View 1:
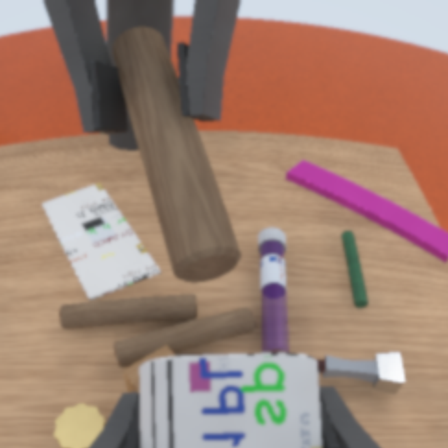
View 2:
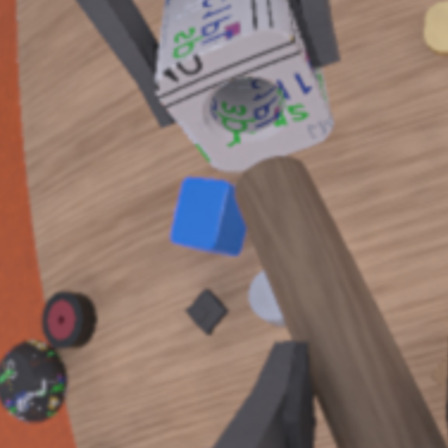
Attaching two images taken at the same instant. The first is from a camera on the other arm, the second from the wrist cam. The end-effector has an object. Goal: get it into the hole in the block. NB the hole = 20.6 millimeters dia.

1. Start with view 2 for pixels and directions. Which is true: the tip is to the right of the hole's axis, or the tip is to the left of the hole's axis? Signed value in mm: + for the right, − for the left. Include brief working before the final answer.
Tip at (270, 181), hole at (247, 111)
Gap along the axis ≈ 28.5 mm
Pushed straight in, it lands at (262, 104)
Its miss has a component of 14.9 px to the right
Scale that way ≈ 3.74 px/mm
Offset = 14.9 / 3.74 = 4.0 mm
Answer: 4.0

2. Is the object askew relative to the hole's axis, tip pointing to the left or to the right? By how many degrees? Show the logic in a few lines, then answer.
Tip at (270, 181)
50 mm back along its center line: (348, 352)
If it were straight, that would be at (293, 373)
The difference has a component of 55.6 px to the right
At about 5.08 px/mm, that's 55.6 / 5.08 = 10.9 mm
Its rear end leans asin(10.9 / 50) = 13° that way, so its tip points to the left
Answer: left, 13°

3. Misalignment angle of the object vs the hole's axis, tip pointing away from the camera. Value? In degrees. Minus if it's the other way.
4

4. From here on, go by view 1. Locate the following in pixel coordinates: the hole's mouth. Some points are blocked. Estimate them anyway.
(230, 375)

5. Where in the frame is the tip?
(208, 269)

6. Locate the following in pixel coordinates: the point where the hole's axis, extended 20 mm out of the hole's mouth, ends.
(226, 299)

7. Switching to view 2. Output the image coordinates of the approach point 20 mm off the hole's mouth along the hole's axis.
(251, 163)

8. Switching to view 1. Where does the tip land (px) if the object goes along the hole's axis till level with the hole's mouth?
(212, 375)
